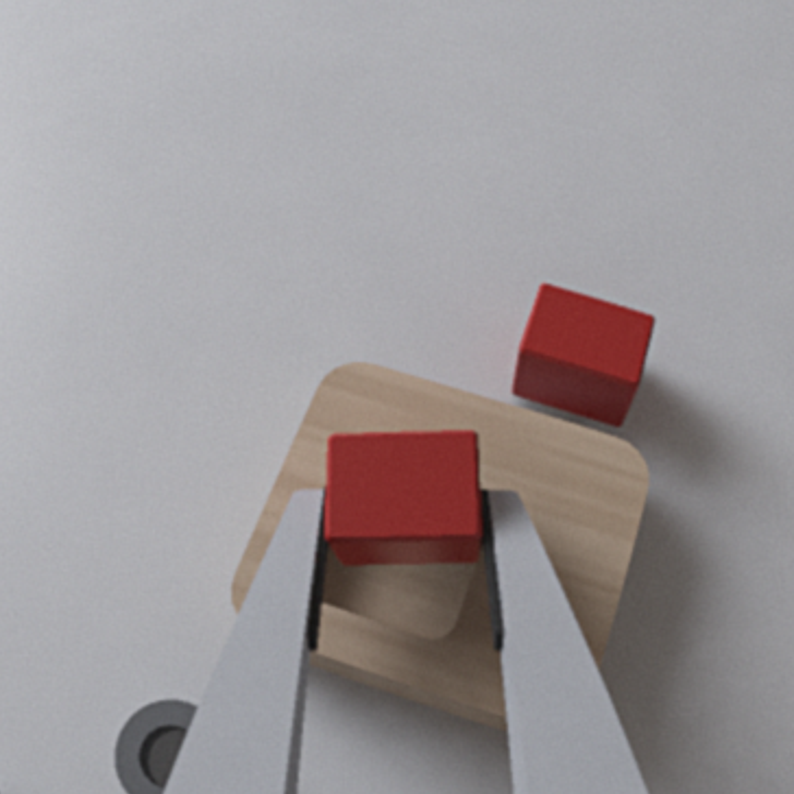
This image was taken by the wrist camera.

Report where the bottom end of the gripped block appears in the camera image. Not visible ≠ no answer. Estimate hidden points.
(409, 514)
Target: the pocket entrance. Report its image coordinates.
(387, 553)
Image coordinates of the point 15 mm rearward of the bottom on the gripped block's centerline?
(404, 494)
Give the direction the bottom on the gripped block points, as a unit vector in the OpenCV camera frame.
[0.06, 0.28, 0.96]
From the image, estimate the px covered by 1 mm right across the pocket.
4.7
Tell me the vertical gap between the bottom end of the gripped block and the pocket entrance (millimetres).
3.1
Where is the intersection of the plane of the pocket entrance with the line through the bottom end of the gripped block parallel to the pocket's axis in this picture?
(409, 520)
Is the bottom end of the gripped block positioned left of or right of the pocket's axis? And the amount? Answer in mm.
5.1 mm right
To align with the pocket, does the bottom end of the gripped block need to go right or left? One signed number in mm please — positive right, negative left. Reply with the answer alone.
-5.1
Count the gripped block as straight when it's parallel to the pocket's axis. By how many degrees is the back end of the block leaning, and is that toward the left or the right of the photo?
3.3°, toward the left.
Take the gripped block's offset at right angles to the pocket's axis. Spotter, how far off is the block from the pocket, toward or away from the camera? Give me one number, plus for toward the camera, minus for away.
-7.4 mm
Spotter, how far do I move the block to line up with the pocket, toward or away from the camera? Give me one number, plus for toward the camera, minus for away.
+7.4 mm
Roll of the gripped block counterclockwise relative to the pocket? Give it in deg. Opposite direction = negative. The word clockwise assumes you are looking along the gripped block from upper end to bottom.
19.4
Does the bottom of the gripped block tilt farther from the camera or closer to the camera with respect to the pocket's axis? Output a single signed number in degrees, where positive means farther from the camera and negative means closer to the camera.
6.5
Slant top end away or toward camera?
away
